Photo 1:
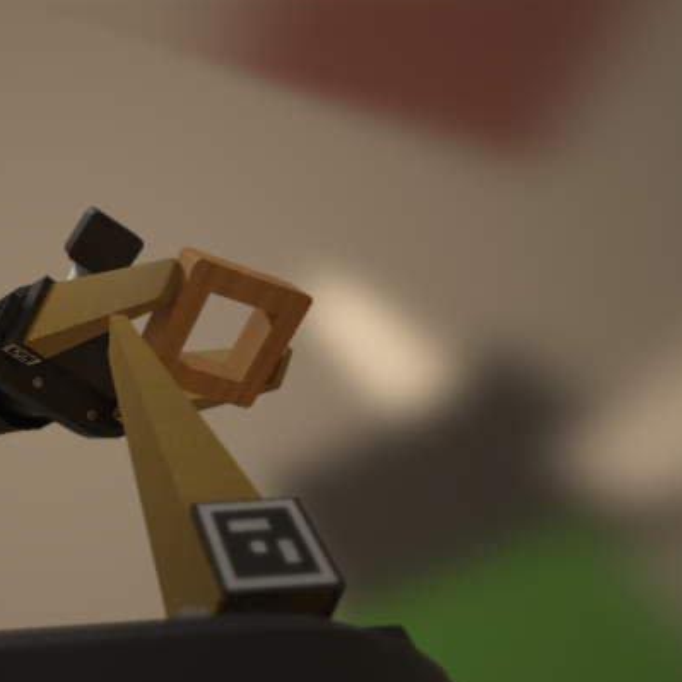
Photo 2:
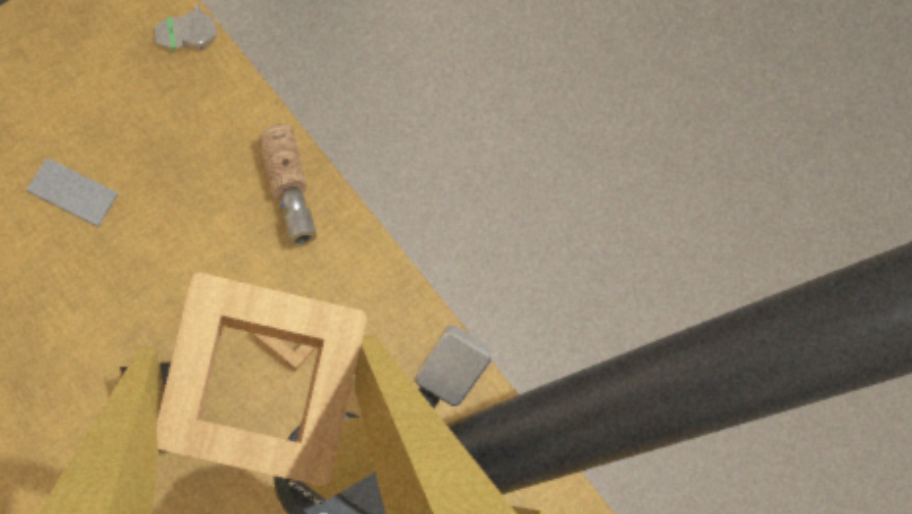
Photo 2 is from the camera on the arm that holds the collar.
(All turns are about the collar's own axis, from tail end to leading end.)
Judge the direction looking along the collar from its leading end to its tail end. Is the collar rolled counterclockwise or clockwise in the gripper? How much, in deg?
Counterclockwise, 16°
